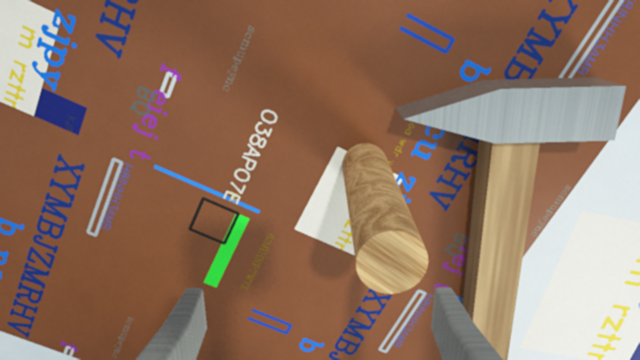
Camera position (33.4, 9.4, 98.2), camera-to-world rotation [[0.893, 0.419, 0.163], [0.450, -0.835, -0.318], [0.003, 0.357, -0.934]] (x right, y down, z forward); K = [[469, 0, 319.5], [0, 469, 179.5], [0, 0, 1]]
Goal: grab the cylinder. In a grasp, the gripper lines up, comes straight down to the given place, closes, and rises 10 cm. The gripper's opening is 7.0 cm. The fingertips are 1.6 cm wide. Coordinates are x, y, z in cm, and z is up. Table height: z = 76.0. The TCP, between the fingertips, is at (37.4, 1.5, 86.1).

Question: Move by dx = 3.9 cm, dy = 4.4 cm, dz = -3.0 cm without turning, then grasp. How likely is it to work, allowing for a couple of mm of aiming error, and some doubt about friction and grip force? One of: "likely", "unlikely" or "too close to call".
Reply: unlikely

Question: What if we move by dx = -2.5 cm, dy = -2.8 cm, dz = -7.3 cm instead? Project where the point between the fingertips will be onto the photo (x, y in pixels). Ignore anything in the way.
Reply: (242, 237)

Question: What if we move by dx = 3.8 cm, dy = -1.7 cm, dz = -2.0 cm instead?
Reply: (391, 349)

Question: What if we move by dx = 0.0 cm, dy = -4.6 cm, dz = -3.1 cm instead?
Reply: (266, 347)
